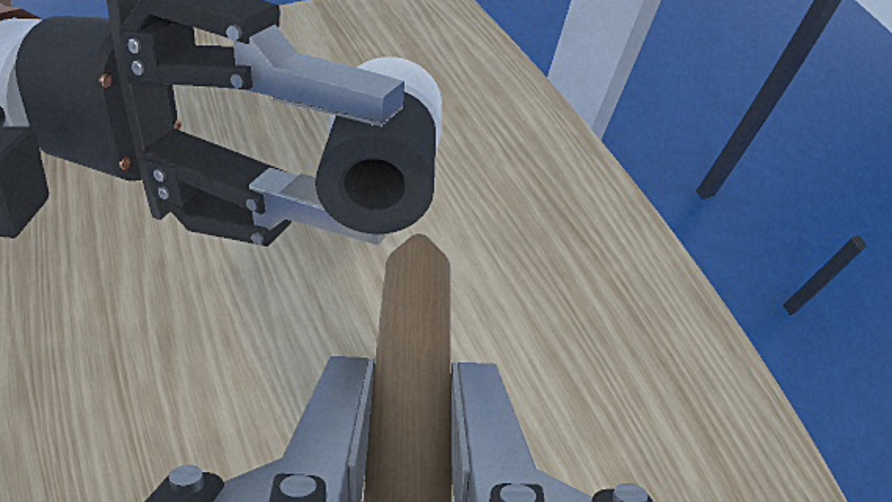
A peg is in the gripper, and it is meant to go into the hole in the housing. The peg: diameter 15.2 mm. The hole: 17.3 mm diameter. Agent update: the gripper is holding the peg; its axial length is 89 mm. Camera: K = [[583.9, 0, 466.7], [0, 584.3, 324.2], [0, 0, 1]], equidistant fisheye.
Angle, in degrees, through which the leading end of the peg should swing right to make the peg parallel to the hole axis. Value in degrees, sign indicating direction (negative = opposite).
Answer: 0
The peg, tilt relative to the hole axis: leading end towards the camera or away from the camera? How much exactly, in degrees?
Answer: 0°
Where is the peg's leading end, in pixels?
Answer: [419, 243]
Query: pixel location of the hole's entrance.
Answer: [374, 187]
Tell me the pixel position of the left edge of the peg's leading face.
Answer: [407, 241]
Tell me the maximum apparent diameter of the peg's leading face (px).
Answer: 24 px
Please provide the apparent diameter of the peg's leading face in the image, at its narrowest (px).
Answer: 18 px
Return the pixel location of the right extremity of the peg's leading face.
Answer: [431, 244]
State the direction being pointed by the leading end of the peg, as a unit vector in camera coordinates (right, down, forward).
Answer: [-0.02, -0.74, 0.67]
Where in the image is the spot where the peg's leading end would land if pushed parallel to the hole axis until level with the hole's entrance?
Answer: [422, 188]
